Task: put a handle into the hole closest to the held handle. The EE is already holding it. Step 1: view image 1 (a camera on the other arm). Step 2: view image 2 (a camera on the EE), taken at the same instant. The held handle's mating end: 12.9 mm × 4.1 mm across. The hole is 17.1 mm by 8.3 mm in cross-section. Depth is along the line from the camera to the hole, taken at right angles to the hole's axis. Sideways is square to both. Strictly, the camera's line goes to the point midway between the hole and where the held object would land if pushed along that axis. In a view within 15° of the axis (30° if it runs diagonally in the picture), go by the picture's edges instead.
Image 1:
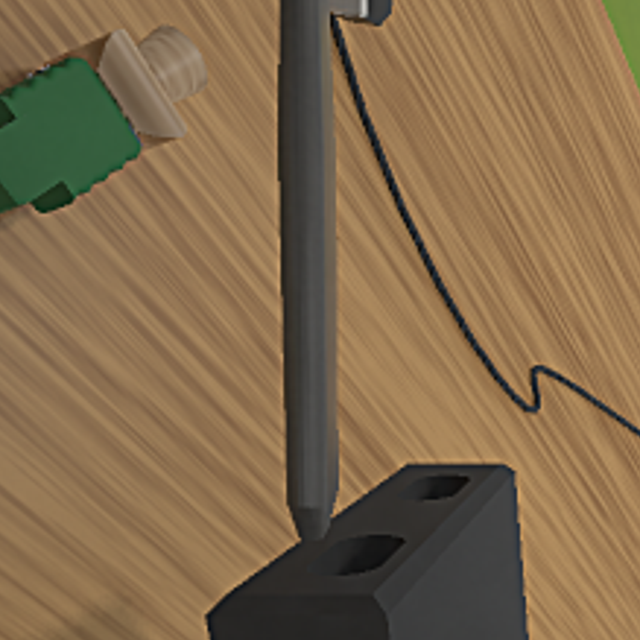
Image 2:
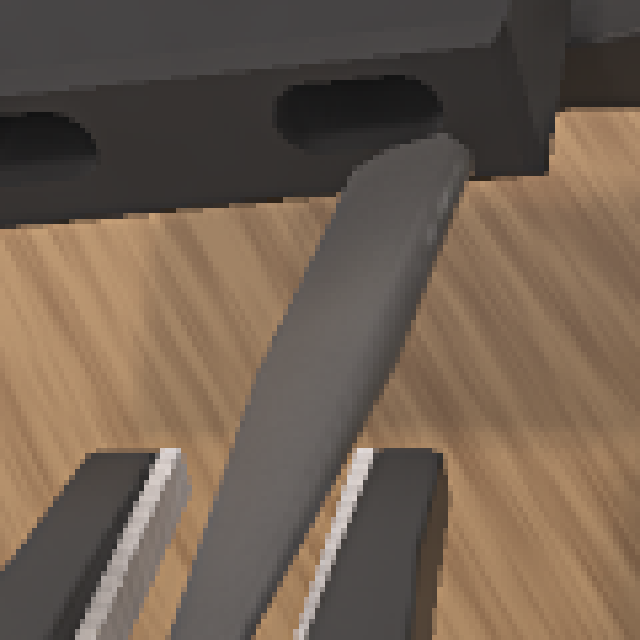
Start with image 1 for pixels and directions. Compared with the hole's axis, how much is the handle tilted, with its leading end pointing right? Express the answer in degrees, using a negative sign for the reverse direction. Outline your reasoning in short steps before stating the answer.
Leading end at [314, 531]
30 mm back along its center line: [309, 232]
If it were straight, that would be at [265, 229]
The difference has a component of 43.3 px right
At about 10.91 px/mm, that's 43.3 / 10.91 = 4.0 mm
Its back end leans asin(4.0 / 30) = 8° that way, so its leading end points left
Answer: -8
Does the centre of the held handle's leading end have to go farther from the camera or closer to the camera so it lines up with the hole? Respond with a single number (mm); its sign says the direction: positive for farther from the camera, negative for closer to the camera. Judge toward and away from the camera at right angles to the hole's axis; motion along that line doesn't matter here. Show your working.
Image 1: leading end at [314, 531], hole at [357, 554]
Image 2: leading end at [420, 151], hole at [358, 115]
Let g be the gap along the axis, d the offset away from image 1's camera, and s the offset to the right in image 1
s ≈ -4.2 mm
In image 1 it looks 2.8 mm out along the axis: 0.97 g + 0.26 d = 2.8
In image 2 it looks 6.6 mm across the axis (right is positive): -0.66 d - 0.75 s = 6.6
Solving: g = 4.3 mm, d = -5.2 mm
Answer: 5.2
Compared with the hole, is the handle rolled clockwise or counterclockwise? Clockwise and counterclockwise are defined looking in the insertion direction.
counterclockwise
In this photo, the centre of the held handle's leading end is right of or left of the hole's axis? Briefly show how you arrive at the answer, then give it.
Leading end at [314, 531], hole at [357, 554]
Gap along the axis ≈ 4.3 mm
Pushed straight in, it lands at [320, 569]
Its miss has a component of 39.6 px left
Scale that way ≈ 9.35 px/mm
Offset = 39.6 / 9.35 = 4.2 mm
Answer: left
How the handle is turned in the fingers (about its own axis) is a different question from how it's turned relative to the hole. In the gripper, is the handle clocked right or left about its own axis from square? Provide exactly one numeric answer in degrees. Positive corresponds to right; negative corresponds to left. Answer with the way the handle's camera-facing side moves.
18
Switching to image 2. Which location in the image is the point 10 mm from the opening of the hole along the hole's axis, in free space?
[342, 175]
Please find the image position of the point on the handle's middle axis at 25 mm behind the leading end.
[360, 290]
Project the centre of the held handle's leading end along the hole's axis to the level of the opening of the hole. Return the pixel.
[426, 126]
